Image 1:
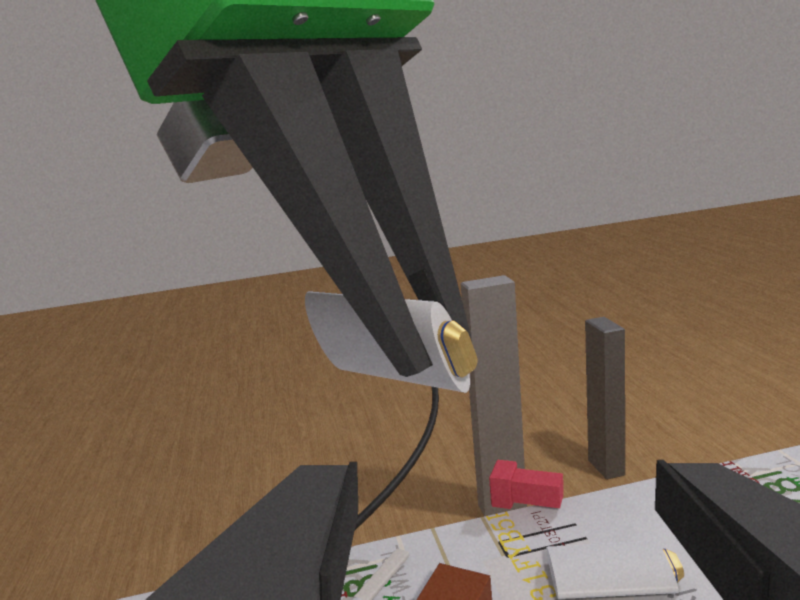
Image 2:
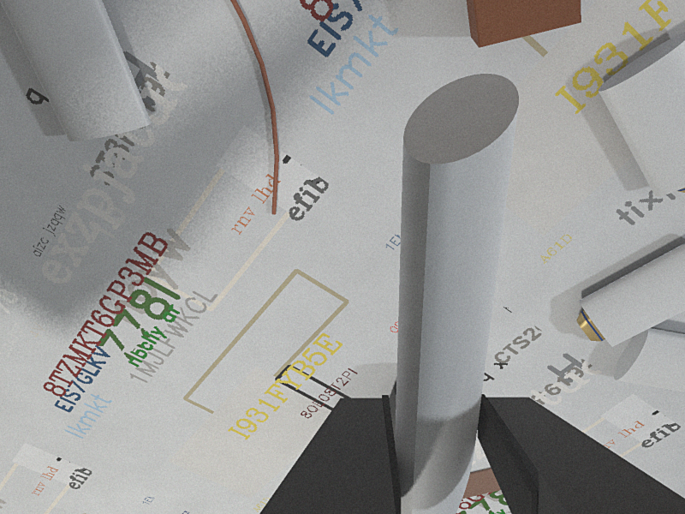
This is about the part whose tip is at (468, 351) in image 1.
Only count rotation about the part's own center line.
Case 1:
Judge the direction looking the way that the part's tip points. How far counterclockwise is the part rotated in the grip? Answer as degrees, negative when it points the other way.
-19
